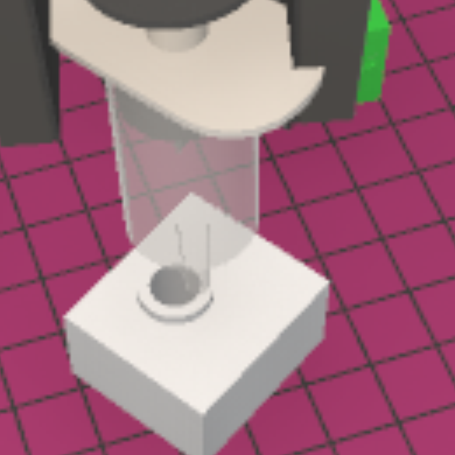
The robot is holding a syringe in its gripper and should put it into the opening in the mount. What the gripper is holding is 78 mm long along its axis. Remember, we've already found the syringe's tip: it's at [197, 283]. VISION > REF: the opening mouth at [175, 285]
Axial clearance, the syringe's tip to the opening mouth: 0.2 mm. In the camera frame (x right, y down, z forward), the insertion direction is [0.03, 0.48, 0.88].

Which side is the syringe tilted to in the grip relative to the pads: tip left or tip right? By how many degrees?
0 deg
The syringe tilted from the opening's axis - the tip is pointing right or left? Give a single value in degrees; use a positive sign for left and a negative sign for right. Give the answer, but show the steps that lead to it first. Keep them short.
Tip at [197, 283]
50 mm back along its center line: [182, 92]
If it were straight, that would be at [195, 92]
The difference has a component of 13.5 px left
At about 6.56 px/mm, that's 13.5 / 6.56 = 2.1 mm
Its back end leans asin(2.1 / 50) = 2° that way, so its tip points right
Answer: -2
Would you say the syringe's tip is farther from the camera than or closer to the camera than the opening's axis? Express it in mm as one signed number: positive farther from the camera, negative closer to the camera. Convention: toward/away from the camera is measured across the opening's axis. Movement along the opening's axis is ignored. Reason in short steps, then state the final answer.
Tip at [197, 283], opening at [175, 285]
Gap along the axis ≈ 0.2 mm
Pushed straight in, it lands at [197, 284]
Its miss has a component of 0.0 px farther from the camera
Scale that way ≈ 4.5 px/mm
Offset = 0.0 / 4.5 = 0.0 mm
Answer: 0.0
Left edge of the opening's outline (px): [149, 285]
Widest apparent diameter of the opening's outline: 51 px
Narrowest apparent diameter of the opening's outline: 42 px
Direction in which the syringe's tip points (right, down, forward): [0.07, 0.48, 0.88]
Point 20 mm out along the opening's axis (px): [172, 216]
